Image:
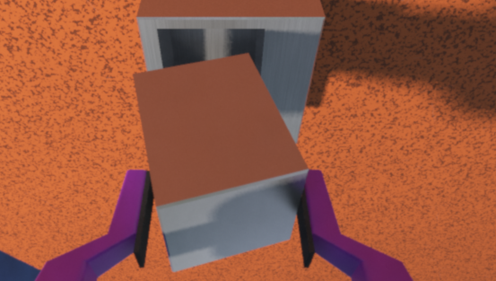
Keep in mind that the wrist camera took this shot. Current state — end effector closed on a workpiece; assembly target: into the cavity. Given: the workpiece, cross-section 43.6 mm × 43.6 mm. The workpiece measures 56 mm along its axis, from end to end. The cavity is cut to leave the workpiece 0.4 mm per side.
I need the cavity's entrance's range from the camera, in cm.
17.5 cm
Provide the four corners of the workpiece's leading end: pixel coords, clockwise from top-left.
(134, 73), (246, 53), (242, 126), (150, 146)
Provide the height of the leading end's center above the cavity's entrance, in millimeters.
22 mm
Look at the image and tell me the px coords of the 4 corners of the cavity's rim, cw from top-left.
(156, 28), (265, 28), (258, 103), (168, 103)
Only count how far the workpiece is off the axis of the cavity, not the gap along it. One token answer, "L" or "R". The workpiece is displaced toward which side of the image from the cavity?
L
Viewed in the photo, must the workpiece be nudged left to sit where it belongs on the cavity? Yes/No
No
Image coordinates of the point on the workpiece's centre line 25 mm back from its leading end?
(210, 150)
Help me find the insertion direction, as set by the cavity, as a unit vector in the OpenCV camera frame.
[0.00, -0.72, 0.69]
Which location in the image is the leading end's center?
(195, 103)
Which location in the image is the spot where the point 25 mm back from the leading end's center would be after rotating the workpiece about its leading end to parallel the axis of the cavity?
(191, 153)
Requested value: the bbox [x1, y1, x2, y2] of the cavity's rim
[156, 28, 265, 103]
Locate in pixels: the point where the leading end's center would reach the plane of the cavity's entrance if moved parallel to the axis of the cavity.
(197, 67)
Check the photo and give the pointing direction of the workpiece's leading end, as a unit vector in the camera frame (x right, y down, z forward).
[-0.27, -0.68, 0.68]
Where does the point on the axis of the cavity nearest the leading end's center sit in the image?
(211, 105)
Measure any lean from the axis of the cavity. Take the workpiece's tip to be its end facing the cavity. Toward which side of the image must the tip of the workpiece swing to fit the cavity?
Right
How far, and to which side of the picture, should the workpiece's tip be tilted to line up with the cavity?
16° to the right
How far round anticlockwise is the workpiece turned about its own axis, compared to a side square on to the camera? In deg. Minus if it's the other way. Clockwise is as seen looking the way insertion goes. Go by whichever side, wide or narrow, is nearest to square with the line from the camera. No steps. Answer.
-9
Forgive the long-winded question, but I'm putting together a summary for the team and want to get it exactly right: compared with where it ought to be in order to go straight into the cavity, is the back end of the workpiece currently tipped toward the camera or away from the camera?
Toward
